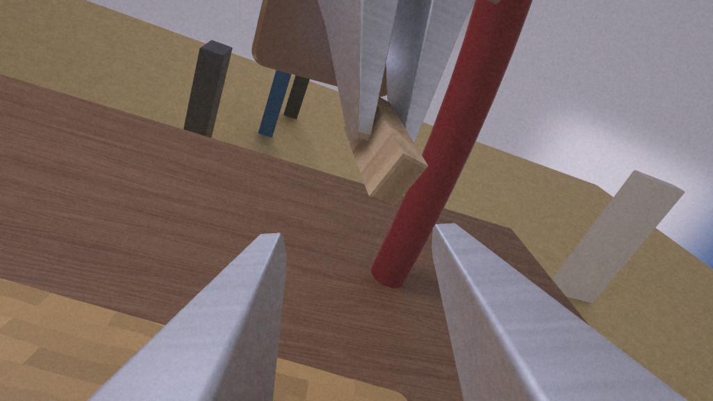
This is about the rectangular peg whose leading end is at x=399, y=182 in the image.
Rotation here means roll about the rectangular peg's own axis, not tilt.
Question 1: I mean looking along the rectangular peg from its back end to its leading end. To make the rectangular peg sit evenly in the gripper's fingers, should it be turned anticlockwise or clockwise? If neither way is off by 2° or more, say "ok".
clockwise
